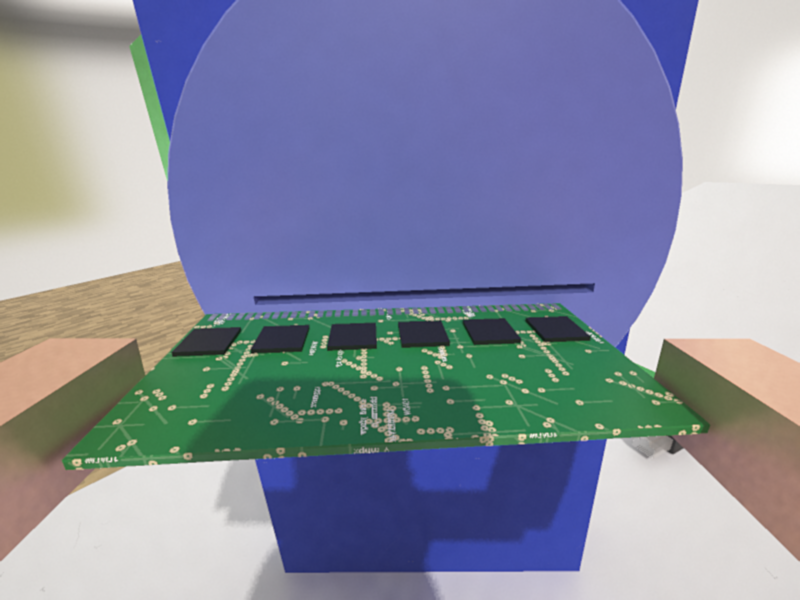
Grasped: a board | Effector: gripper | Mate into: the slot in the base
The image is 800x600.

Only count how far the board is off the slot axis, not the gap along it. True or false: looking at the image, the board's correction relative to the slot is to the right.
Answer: True

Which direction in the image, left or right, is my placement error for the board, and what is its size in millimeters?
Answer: Left, 7.7 mm

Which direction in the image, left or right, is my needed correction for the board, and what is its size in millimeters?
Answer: Right, 7.7 mm

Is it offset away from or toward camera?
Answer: Away

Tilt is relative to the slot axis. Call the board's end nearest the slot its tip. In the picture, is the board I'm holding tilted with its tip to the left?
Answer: Yes

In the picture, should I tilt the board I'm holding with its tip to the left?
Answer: No

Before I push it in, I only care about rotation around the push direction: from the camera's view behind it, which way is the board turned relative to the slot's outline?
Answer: Clockwise

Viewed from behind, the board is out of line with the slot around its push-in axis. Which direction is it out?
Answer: Clockwise

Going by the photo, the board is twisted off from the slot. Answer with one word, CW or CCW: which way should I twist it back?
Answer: CCW

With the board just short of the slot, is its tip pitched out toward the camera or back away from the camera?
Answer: Back away from the camera

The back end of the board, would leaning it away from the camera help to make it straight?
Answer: Yes

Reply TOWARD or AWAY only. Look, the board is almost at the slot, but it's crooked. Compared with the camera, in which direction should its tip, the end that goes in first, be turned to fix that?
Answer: TOWARD
